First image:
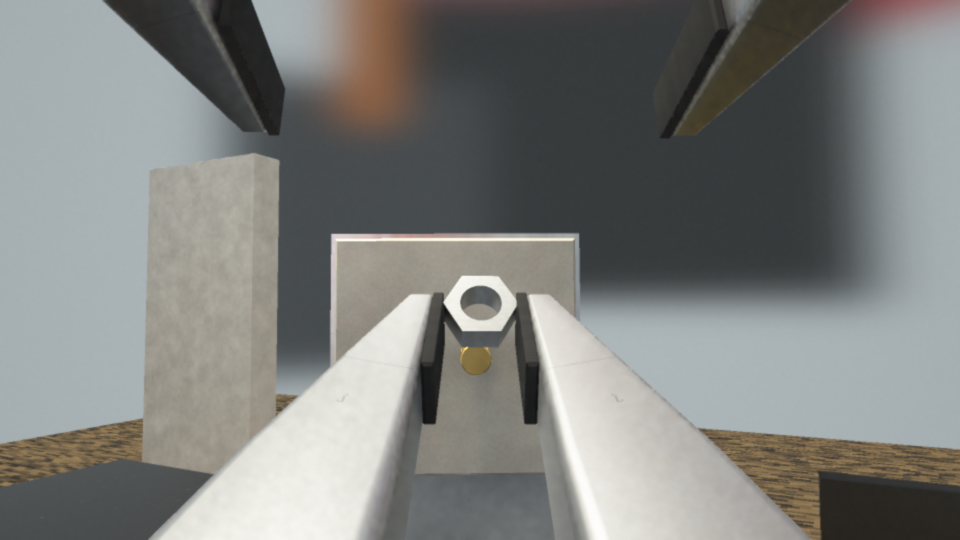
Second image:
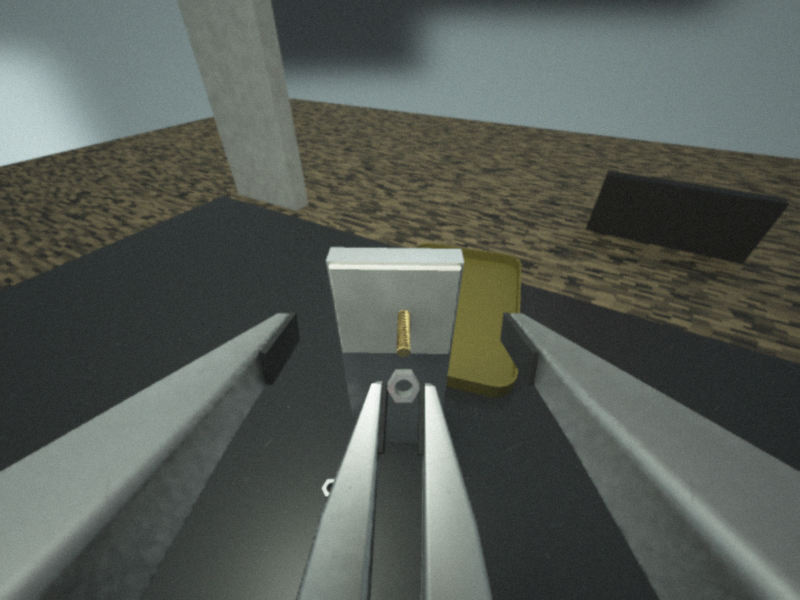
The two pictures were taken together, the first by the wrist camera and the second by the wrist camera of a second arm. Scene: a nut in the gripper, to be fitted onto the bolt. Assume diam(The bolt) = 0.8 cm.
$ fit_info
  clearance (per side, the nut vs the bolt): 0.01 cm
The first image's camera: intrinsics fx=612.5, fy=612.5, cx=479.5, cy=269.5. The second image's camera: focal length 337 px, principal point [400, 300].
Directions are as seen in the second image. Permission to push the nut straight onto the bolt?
No. Swing the nut's back end 33 degrees further from the camera, pivoting on its leading end. Shift the nut 10.4 mm further from the camera. Then push it straight on.
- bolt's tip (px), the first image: [475, 359]
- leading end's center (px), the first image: [479, 320]
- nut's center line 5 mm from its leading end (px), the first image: [480, 307]
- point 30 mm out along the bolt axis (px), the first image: [478, 373]
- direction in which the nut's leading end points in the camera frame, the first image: [-0.05, 0.59, 0.81]
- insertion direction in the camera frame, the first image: [-0.02, 0.06, 1.00]
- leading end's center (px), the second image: [403, 382]
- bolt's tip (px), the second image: [403, 352]
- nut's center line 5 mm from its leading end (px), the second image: [403, 386]
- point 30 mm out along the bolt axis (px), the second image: [402, 400]
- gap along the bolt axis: 27.3 mm
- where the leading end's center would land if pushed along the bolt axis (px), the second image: [404, 339]
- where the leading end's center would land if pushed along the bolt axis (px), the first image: [477, 317]
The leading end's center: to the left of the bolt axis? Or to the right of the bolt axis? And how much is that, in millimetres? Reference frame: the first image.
0.3 mm right
